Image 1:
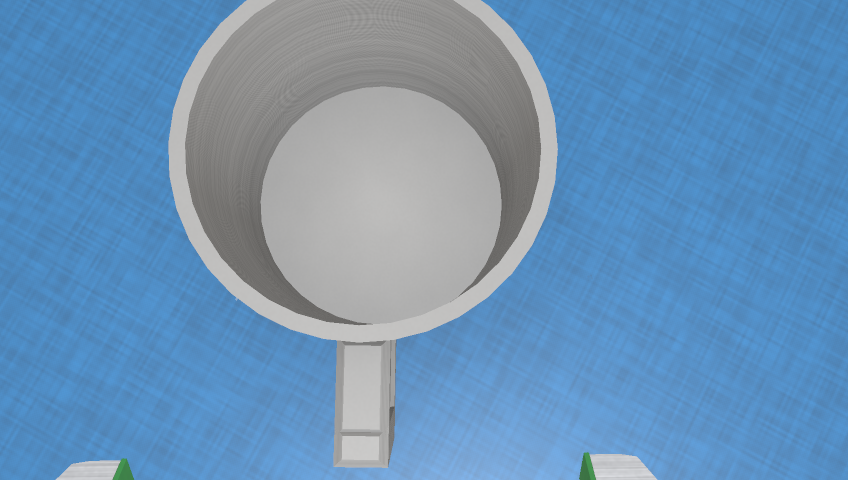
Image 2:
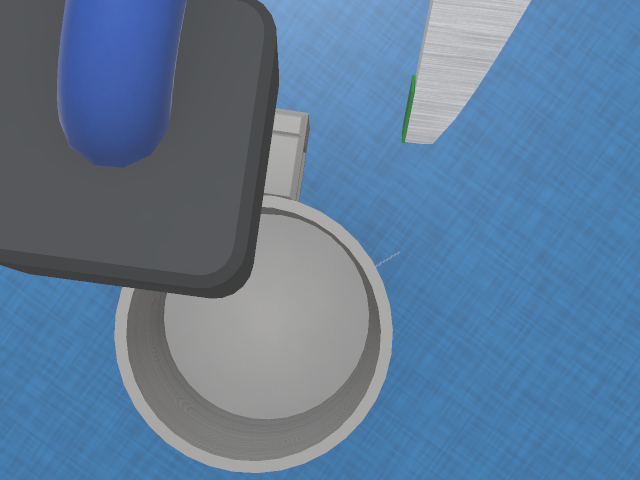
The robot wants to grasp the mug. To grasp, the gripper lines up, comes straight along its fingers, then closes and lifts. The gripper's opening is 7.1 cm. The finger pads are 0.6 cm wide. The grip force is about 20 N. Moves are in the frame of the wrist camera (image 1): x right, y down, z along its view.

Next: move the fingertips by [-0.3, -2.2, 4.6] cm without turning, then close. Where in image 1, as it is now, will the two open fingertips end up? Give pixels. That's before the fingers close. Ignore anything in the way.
[203, 303] and [521, 300]

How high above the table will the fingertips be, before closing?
6.3 cm

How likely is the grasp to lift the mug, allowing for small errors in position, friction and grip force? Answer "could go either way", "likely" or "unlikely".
could go either way

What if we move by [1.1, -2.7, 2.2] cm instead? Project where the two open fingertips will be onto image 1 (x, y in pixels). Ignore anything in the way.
[240, 289] and [616, 285]
